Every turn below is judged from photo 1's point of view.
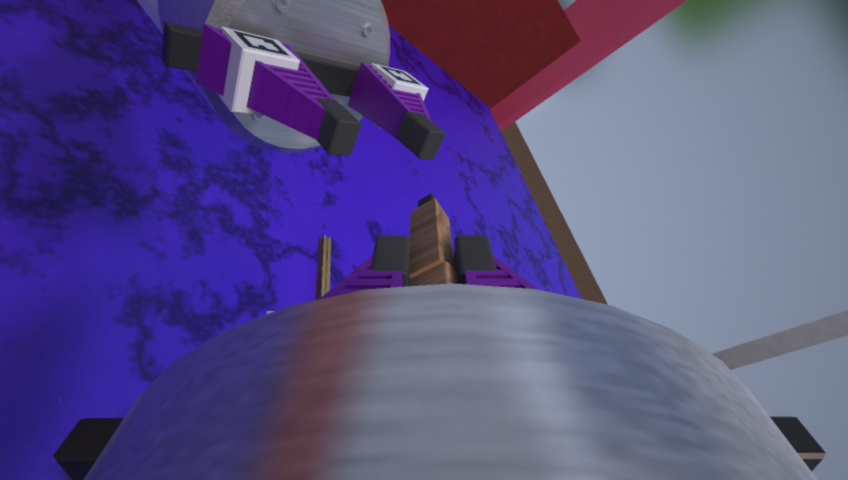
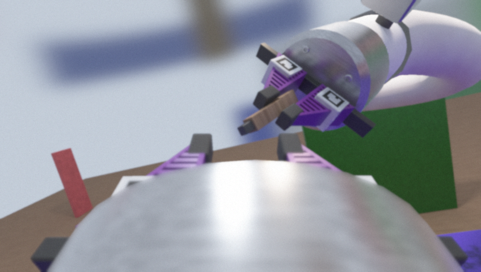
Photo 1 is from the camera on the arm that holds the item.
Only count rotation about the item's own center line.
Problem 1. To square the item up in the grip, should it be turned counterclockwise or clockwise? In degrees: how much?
Clockwise, 32 deg
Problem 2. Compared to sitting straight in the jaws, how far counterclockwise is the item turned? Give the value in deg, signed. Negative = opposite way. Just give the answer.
32
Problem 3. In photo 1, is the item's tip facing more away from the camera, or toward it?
Away
